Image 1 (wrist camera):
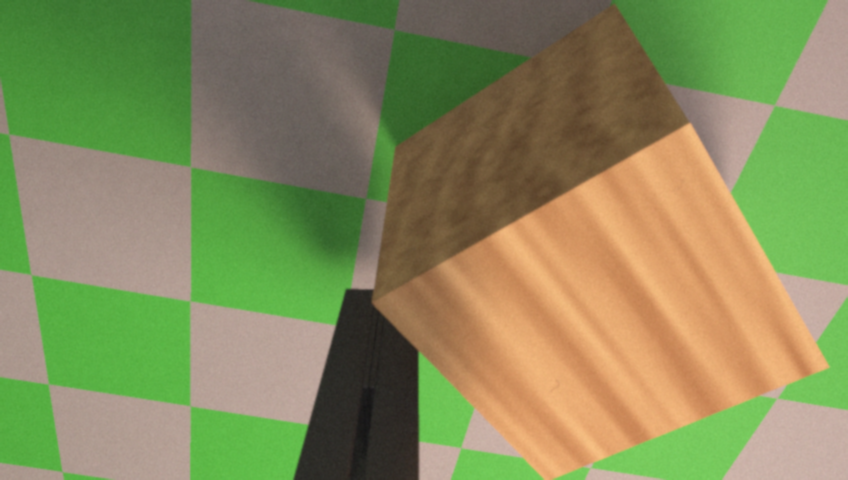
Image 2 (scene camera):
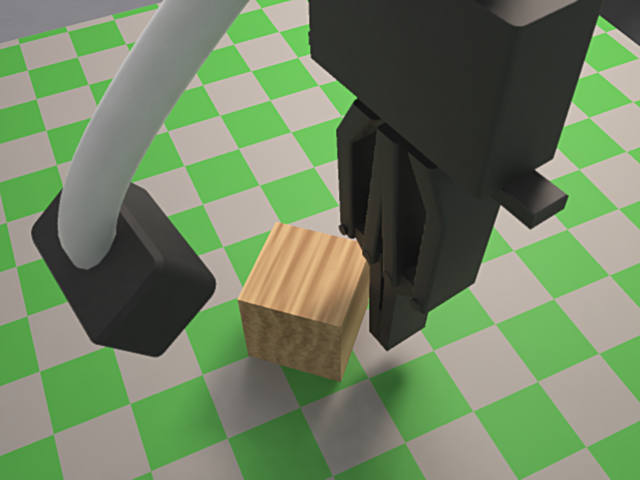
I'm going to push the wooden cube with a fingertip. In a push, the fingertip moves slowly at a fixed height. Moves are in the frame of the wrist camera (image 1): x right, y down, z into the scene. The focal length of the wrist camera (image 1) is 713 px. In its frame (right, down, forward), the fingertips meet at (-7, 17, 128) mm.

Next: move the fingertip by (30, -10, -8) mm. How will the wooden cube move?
It slides, and turns counterclockwise by about 15° (seen from above).
